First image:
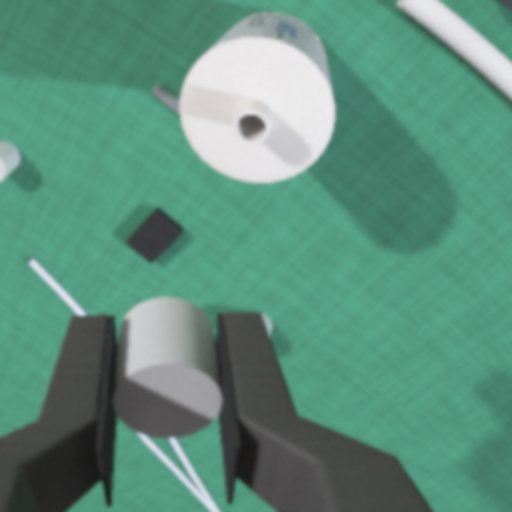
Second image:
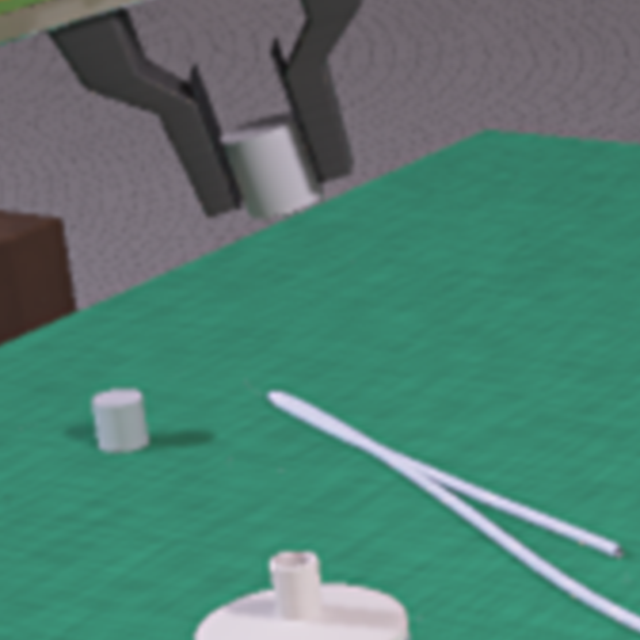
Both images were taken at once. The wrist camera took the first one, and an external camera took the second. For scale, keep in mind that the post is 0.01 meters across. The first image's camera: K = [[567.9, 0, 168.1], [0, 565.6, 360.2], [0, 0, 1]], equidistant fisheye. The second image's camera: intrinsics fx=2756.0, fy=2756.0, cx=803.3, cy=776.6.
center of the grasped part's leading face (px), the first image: (166, 335)
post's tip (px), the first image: (251, 127)
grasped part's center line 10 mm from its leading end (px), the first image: (167, 373)
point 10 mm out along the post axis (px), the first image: (247, 138)
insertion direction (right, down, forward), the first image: [0.22, -0.64, 0.73]
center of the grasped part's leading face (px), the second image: (287, 204)
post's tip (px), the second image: (293, 560)
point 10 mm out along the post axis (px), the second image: (288, 517)
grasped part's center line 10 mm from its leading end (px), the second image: (270, 159)
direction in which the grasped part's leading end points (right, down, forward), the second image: [0.26, 0.85, 0.46]
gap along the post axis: 74.2 mm
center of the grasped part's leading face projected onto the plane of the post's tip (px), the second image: (326, 531)
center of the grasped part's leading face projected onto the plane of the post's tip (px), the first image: (225, 176)
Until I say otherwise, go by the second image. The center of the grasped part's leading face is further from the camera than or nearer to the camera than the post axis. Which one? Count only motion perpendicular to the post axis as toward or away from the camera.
further
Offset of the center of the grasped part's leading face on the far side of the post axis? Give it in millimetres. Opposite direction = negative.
+15.0
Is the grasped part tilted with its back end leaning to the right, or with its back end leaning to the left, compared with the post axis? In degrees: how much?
13.5° left
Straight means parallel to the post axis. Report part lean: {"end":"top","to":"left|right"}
{"end":"top","to":"left"}
